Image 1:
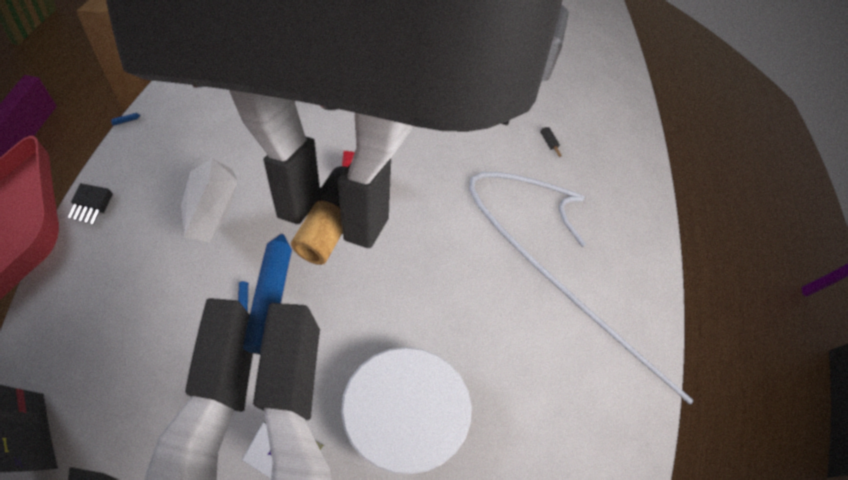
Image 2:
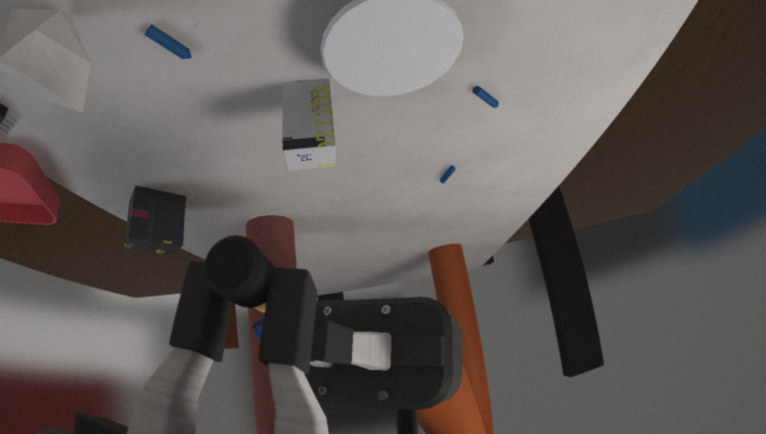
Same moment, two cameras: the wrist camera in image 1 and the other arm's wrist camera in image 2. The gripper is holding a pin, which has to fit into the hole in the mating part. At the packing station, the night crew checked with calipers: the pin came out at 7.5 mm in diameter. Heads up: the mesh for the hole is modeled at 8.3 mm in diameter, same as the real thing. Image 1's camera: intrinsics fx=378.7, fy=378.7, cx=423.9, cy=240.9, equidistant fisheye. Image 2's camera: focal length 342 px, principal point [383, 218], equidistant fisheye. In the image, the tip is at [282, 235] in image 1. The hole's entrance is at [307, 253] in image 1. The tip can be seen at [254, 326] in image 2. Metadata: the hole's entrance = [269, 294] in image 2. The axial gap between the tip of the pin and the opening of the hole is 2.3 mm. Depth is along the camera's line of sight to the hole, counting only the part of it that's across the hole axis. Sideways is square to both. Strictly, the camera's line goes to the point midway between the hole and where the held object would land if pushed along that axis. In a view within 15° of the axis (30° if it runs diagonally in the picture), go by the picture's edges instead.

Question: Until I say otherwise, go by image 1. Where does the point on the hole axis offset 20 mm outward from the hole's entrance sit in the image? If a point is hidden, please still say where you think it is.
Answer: [275, 309]
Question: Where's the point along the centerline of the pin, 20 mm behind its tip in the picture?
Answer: [267, 298]
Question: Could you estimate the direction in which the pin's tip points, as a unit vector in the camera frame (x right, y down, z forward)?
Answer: [0.00, -0.82, 0.57]
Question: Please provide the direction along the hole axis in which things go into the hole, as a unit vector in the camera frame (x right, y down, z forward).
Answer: [0.33, -0.78, 0.54]
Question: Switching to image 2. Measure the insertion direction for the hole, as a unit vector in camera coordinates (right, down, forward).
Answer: [0.01, -0.43, -0.90]
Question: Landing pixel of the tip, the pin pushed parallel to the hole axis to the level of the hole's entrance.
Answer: [252, 325]
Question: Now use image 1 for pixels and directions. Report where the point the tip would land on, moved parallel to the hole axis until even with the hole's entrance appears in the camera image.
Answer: [286, 228]
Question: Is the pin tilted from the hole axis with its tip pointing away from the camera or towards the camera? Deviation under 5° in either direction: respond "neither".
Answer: away
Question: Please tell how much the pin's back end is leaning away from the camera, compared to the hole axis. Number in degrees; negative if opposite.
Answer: -10.7
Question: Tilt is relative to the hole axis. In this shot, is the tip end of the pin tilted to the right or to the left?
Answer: It's tilted to the left.
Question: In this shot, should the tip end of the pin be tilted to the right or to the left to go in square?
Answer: It should be tilted to the right.
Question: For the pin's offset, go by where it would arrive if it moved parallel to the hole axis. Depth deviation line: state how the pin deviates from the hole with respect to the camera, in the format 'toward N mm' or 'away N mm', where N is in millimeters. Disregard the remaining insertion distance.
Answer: toward 7 mm
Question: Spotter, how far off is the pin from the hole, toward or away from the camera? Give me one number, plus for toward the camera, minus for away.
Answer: +7 mm
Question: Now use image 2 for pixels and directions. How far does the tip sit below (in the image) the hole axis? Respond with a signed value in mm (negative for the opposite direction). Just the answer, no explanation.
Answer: 11
